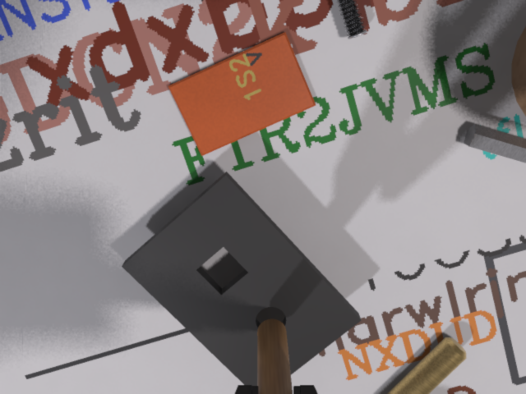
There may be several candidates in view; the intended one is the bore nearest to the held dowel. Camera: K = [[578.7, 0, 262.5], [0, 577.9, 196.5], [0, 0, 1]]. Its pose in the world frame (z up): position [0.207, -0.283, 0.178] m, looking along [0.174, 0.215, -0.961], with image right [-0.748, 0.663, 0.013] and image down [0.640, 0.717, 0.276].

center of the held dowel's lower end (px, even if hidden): (271, 330)
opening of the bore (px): (270, 320)
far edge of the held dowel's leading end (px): (272, 339)
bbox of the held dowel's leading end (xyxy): [261, 320, 282, 339]
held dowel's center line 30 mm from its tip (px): (275, 389)
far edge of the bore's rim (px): (271, 334)
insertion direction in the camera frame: [-0.01, -0.28, 0.96]
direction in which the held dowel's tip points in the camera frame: [-0.01, -0.27, 0.96]
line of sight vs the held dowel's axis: 29°
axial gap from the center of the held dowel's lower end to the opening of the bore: 6 mm
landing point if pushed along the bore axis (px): (271, 320)
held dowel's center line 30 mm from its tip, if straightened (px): (275, 389)
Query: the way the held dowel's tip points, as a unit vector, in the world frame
[0.00, 0.00, -1.00]
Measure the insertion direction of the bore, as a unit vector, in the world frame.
[0.00, 0.00, -1.00]
